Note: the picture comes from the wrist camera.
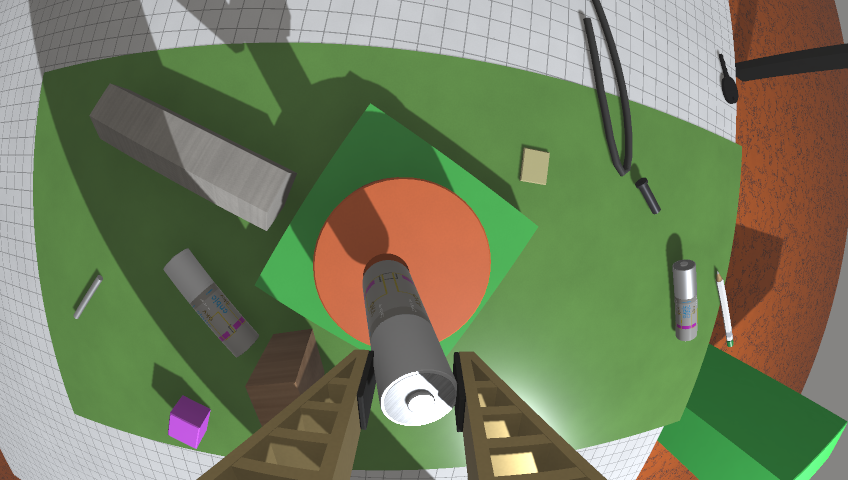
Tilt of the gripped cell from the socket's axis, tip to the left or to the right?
left
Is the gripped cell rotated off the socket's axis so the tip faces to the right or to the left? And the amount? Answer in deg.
left, 2°
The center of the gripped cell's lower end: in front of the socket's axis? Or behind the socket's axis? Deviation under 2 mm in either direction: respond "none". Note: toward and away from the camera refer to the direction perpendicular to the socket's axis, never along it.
none
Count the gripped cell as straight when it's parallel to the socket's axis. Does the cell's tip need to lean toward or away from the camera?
It needs to lean away from the camera.
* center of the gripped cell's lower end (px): (387, 282)
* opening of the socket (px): (386, 276)
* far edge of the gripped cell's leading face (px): (390, 303)
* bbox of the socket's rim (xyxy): [363, 253, 409, 298]
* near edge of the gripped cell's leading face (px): (382, 260)
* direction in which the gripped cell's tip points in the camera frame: [-0.21, -0.33, 0.92]
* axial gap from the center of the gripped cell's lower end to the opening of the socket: 13.7 mm
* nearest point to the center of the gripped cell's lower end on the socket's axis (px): (388, 285)
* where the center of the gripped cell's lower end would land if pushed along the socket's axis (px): (385, 274)
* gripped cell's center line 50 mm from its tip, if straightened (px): (396, 331)
